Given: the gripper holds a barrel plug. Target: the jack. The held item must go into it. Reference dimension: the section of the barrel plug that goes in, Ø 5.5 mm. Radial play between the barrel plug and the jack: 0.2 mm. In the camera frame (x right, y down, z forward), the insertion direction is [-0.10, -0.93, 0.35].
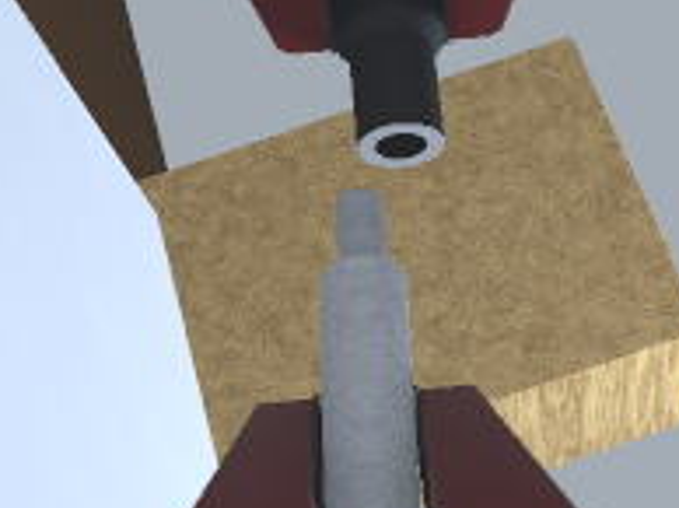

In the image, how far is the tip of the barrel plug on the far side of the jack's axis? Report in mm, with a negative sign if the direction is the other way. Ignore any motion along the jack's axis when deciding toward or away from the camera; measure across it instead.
4.3

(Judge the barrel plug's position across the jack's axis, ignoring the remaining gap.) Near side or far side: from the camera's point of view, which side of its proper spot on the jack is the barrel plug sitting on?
Far side

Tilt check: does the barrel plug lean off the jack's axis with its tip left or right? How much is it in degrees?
right, 2 degrees

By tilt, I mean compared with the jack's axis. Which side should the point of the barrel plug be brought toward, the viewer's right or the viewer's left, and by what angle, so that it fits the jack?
The viewer's left, 2°
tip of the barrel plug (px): (360,198)
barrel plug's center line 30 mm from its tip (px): (369,439)
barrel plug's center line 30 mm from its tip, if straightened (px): (383,458)
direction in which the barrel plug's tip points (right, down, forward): [-0.06, -0.85, 0.52]
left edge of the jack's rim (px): (374,148)
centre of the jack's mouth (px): (401,146)
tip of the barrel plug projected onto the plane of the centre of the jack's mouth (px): (357,168)
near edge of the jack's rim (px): (400,132)

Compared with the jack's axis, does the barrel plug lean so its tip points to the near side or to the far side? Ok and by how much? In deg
far side, 11 degrees

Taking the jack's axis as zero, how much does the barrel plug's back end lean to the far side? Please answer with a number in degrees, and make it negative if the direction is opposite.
-11
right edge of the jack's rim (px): (427,143)
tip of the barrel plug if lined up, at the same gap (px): (404,175)
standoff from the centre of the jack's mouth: 3.7 mm
